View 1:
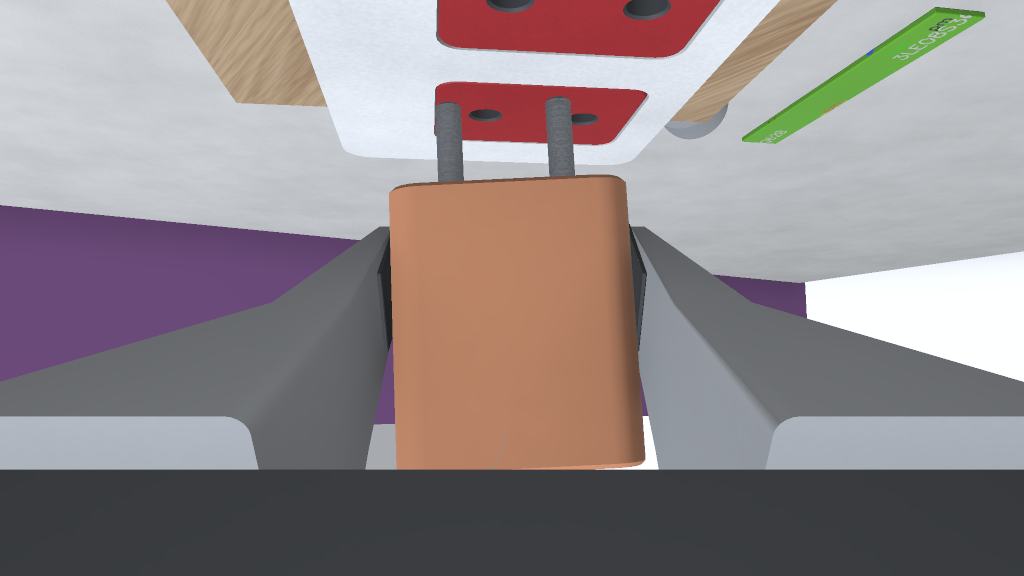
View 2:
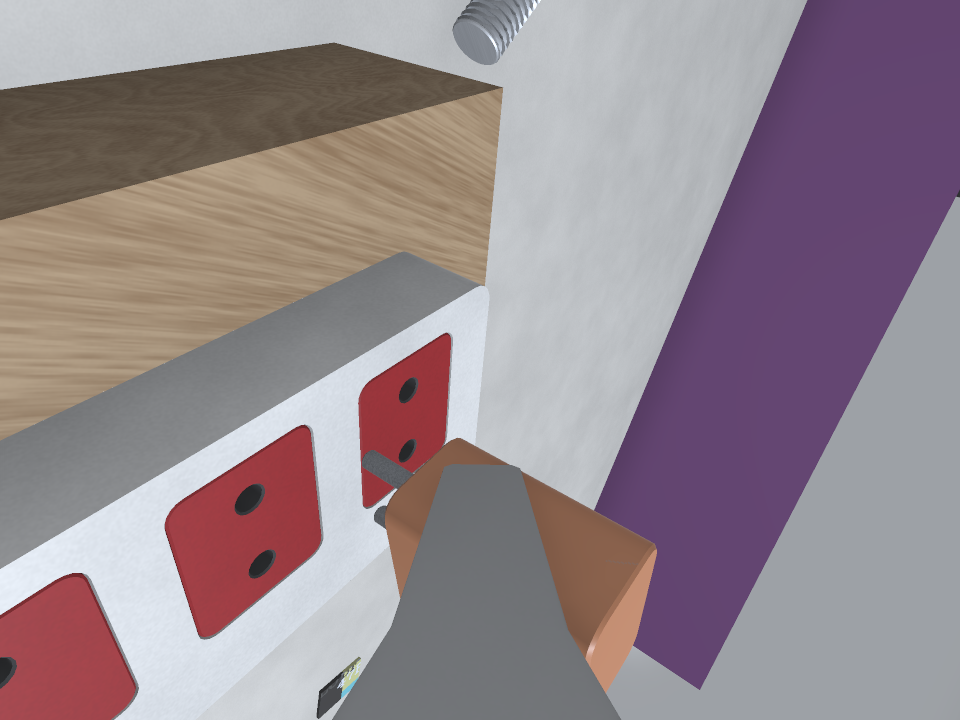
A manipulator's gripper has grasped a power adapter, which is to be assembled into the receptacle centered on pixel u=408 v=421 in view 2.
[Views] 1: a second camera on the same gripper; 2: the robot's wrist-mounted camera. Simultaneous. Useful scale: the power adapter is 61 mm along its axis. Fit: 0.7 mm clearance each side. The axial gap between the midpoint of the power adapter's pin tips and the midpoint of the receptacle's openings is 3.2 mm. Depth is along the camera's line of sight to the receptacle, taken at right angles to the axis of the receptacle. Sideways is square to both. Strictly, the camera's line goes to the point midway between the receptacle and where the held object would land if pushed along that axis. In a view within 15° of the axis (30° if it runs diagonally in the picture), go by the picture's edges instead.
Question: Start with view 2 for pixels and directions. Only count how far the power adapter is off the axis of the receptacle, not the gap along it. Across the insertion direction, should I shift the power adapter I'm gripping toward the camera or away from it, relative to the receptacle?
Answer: I should shift it away from the camera.
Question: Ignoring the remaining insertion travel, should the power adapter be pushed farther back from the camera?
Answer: Yes.
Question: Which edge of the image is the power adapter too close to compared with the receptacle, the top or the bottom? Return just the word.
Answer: bottom
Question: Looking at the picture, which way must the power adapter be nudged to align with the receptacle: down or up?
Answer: Up
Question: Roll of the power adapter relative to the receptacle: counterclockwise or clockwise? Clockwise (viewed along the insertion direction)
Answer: Counterclockwise
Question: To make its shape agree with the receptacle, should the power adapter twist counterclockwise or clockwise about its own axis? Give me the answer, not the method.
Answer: Clockwise
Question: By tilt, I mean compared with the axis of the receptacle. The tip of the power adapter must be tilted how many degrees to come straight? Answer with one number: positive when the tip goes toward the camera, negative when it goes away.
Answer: +2.4°
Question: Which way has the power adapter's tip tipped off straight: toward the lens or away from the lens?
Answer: Away from the lens, by 2.4°.
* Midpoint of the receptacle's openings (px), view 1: (534, 117)
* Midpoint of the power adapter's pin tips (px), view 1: (502, 102)
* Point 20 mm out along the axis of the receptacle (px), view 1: (534, 217)
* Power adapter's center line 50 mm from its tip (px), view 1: (517, 394)
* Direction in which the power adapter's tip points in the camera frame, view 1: [-0.05, -0.99, 0.13]
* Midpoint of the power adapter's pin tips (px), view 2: (373, 486)
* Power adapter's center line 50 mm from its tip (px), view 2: (563, 609)
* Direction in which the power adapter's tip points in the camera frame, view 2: [-0.79, -0.37, 0.48]
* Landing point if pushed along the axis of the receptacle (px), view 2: (363, 479)
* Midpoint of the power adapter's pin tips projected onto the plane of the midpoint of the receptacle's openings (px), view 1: (502, 84)
